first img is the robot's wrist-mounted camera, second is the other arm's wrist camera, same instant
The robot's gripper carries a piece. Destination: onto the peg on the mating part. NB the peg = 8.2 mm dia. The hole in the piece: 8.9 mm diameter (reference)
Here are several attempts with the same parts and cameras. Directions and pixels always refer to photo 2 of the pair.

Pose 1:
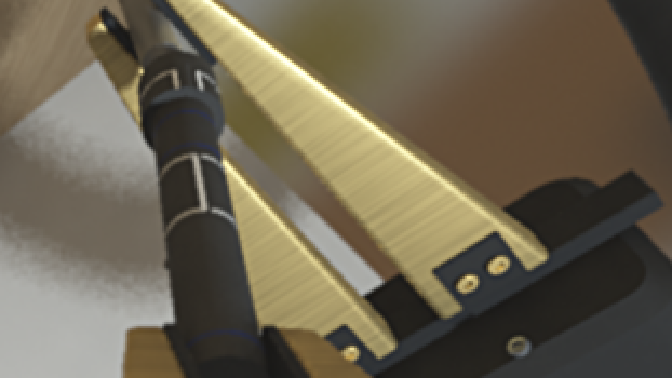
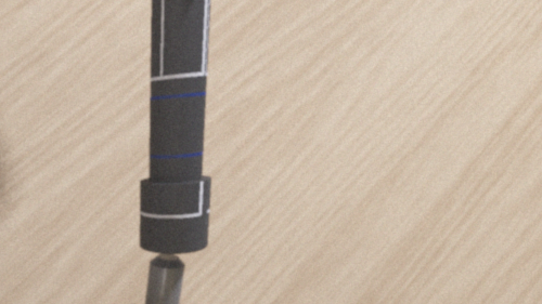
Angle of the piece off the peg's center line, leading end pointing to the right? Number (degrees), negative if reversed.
6
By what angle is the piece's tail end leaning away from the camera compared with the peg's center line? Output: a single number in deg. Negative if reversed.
2
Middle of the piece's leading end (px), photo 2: [172, 245]
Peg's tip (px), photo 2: [168, 256]
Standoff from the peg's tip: 3.7 mm

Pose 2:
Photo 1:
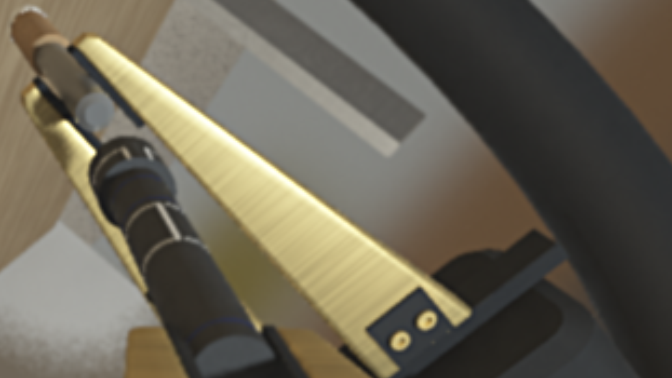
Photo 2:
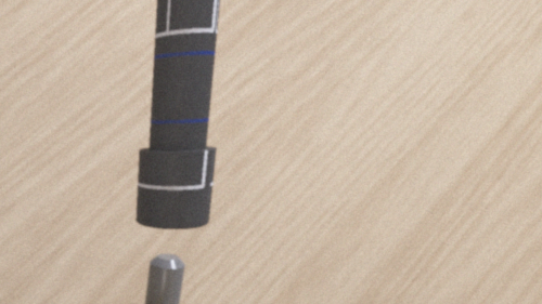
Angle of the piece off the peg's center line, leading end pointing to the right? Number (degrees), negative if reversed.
3
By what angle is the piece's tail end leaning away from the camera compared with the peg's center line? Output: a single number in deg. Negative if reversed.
2
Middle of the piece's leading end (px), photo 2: [171, 221]
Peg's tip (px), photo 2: [168, 256]
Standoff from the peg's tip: 10.8 mm

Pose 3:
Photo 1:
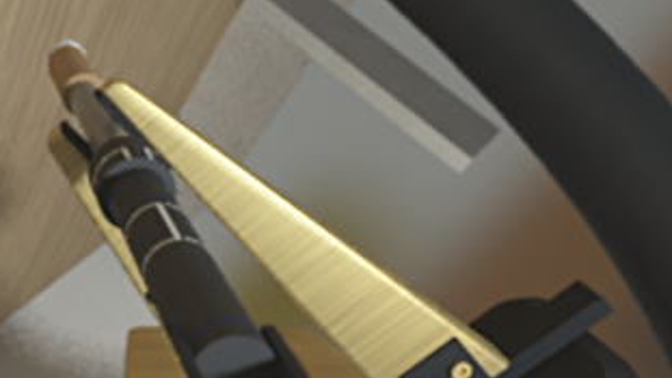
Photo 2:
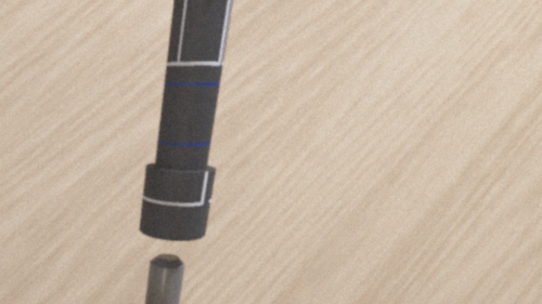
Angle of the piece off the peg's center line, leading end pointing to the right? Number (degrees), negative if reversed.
0
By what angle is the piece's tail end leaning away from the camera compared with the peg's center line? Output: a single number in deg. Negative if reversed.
0
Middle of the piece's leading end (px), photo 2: [171, 232]
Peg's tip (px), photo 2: [168, 256]
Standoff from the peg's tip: 5.9 mm

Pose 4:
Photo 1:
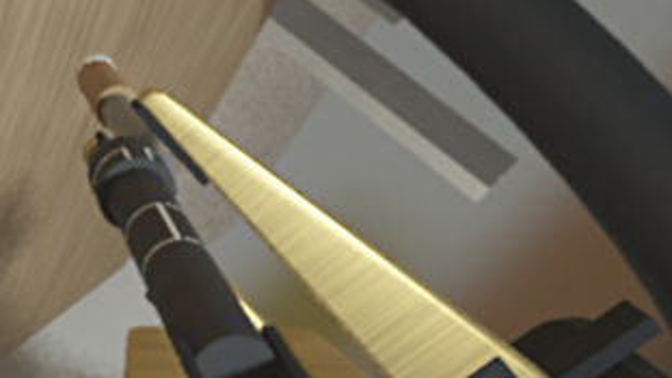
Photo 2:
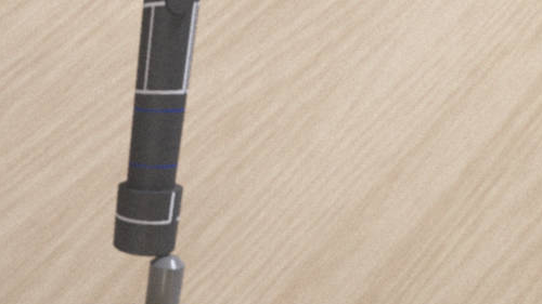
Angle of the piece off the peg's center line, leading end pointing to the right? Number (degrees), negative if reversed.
0
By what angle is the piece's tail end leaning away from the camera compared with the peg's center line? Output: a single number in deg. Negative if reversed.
-2
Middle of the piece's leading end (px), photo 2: [143, 246]
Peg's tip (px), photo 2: [168, 256]
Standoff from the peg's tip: 0.8 mm

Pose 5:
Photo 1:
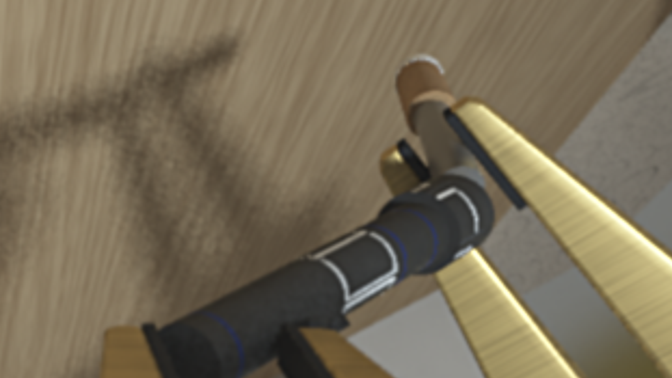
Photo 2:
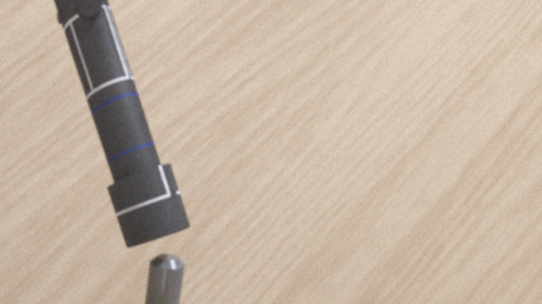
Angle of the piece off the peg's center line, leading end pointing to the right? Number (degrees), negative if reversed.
24
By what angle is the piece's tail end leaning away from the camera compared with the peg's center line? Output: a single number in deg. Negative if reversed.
14
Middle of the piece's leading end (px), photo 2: [158, 237]
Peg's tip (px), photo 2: [168, 256]
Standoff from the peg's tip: 4.9 mm

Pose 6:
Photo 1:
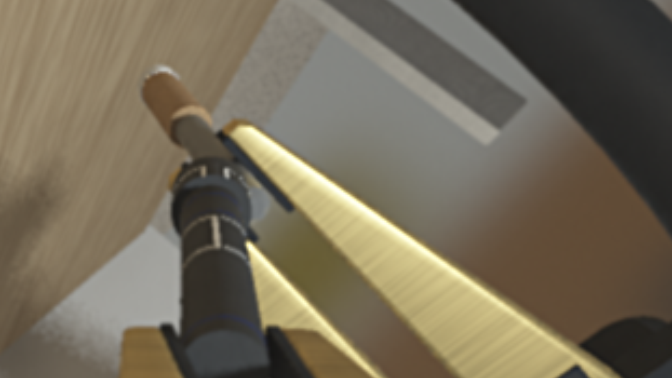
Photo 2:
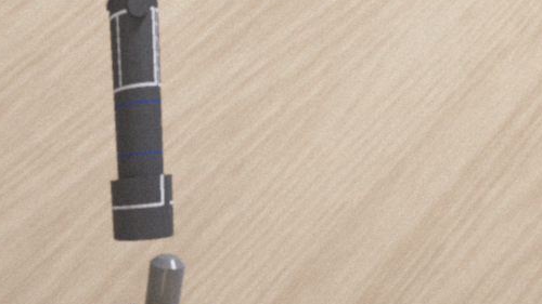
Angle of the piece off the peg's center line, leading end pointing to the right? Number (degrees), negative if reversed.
9
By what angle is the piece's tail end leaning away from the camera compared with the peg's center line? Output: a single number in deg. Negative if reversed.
10
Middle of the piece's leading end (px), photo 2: [143, 237]
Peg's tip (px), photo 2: [168, 256]
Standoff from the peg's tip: 1.8 mm
